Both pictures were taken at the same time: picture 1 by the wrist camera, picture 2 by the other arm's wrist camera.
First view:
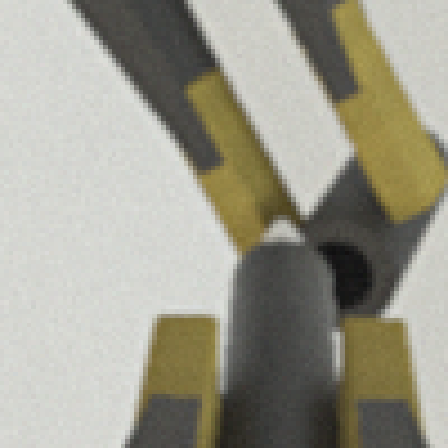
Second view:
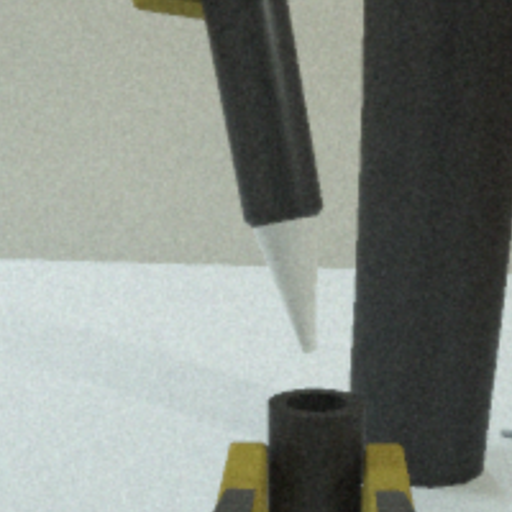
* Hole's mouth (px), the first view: (337,275)
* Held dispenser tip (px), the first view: (282,226)
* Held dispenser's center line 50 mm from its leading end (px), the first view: (278,420)
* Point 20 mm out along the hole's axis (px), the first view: (300,336)
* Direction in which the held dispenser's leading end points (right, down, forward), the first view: [0.00, -0.42, 0.91]
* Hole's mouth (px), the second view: (316,402)
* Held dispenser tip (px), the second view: (309,352)
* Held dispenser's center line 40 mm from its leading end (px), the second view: (251,40)
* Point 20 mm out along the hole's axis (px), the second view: (318,270)
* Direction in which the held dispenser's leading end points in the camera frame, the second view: [0.18, 0.95, 0.26]
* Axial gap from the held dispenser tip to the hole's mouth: 11 mm
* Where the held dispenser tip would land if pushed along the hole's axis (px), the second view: (308,424)
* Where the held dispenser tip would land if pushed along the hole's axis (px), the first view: (303,198)
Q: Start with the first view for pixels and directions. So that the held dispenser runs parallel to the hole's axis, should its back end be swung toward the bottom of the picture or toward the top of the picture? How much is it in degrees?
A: Up, 1°
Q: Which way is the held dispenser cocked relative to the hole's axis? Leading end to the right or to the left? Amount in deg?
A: Left, 14°
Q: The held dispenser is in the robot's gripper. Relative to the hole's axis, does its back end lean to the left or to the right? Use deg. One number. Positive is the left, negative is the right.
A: -14
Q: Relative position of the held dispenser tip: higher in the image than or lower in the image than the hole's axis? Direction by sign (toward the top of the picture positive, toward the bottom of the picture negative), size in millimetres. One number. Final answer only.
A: 10
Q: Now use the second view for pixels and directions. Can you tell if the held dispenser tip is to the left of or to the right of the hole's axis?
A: Left
